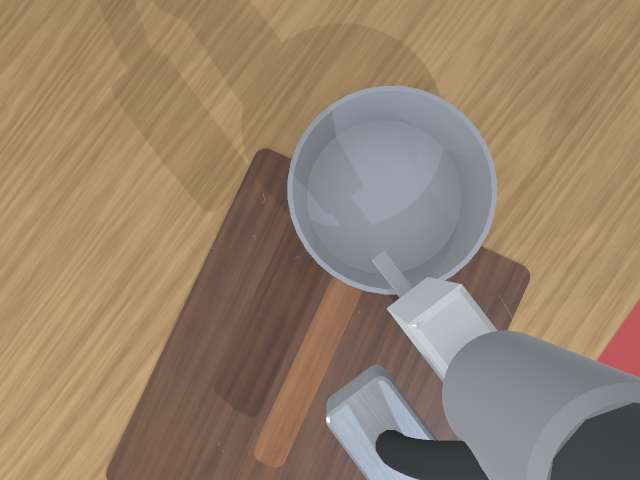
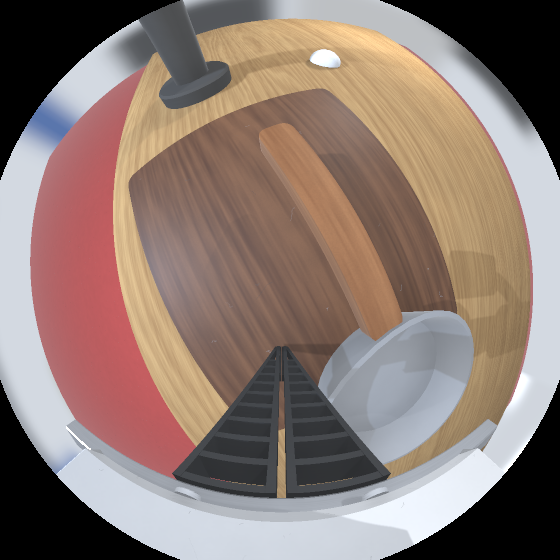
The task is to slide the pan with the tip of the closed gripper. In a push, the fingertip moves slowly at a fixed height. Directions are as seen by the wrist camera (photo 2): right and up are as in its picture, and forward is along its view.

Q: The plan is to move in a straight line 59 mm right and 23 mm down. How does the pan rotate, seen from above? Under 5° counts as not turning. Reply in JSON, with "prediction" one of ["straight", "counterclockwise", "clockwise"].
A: {"prediction": "straight"}
